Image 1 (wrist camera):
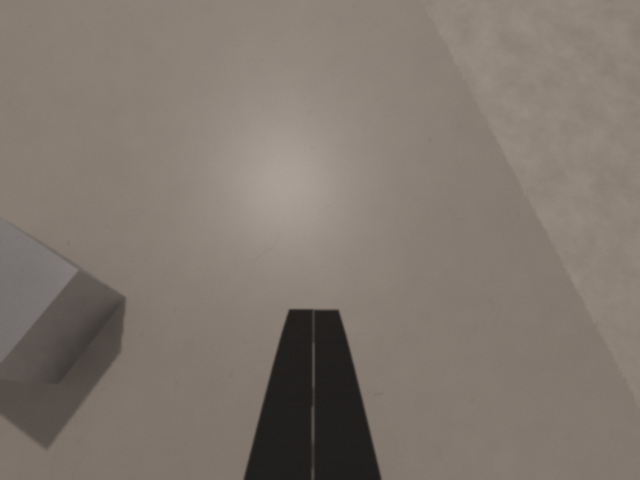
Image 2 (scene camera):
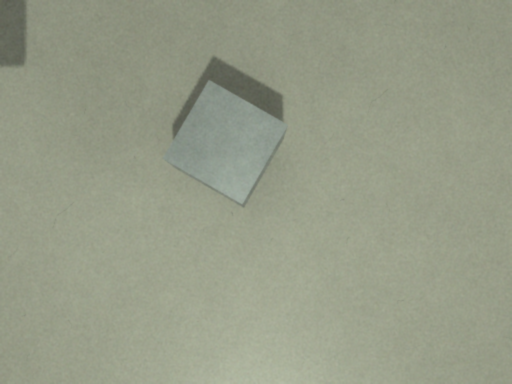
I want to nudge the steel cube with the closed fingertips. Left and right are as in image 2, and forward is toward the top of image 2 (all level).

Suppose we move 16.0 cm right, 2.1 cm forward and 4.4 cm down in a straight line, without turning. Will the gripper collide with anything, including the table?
Yes.
